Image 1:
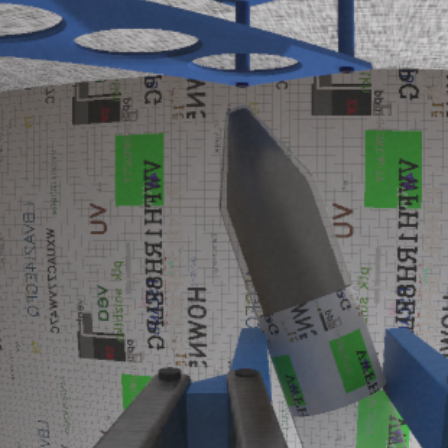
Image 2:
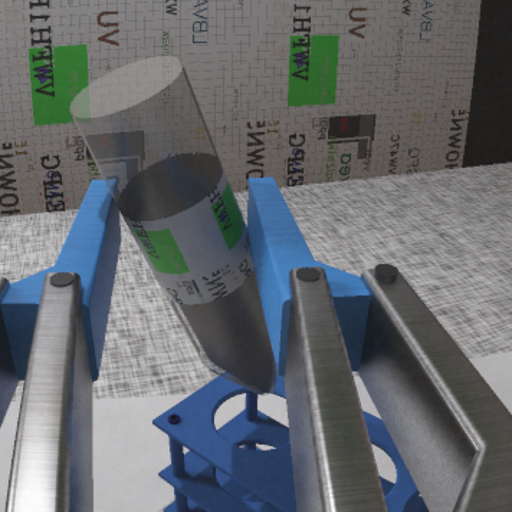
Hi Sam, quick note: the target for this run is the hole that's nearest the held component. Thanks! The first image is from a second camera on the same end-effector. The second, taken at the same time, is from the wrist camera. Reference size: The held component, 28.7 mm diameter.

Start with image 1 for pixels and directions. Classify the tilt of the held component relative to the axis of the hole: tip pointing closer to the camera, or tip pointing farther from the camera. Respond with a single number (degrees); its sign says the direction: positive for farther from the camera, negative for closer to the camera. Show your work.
If it were straight, the held component would be seen about 83° from end-on
It's seen about 73° from end-on
Its tail end leans 83 - 73 = 10° closer to the camera, so its tip points farther from the camera
Answer: 10
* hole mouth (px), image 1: (245, 65)
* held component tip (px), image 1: (237, 110)
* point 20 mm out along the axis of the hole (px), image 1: (244, 133)
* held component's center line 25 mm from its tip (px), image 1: (265, 189)
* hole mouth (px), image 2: (258, 416)
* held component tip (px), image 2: (265, 387)
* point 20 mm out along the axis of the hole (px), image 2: (259, 374)
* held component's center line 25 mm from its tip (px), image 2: (243, 341)
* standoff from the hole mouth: 13.0 mm
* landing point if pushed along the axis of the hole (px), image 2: (264, 413)
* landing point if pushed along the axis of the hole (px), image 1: (237, 66)
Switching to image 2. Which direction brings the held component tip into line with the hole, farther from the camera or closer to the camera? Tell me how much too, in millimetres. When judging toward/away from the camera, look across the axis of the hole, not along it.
1.7 mm closer
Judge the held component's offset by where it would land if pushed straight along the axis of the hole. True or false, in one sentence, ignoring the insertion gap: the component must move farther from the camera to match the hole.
False, it must not move farther from the camera.
